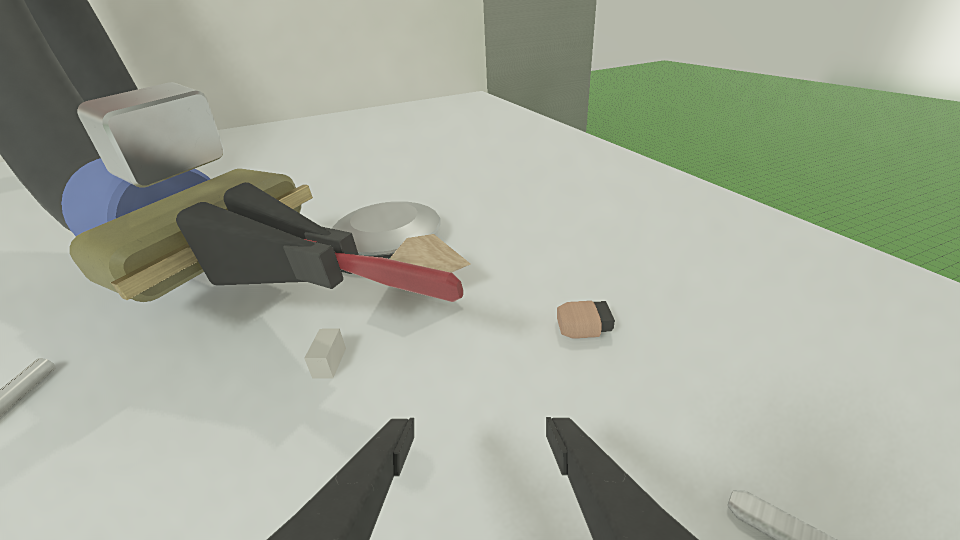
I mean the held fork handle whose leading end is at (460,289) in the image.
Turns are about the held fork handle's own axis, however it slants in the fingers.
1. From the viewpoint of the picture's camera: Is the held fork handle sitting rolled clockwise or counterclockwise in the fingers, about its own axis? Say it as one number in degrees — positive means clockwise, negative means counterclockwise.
-7
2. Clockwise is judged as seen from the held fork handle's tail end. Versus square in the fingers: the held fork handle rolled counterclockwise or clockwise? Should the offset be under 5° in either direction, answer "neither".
clockwise
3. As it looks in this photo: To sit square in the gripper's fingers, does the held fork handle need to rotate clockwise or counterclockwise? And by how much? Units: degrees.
7° clockwise
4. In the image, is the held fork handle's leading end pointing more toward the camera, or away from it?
toward
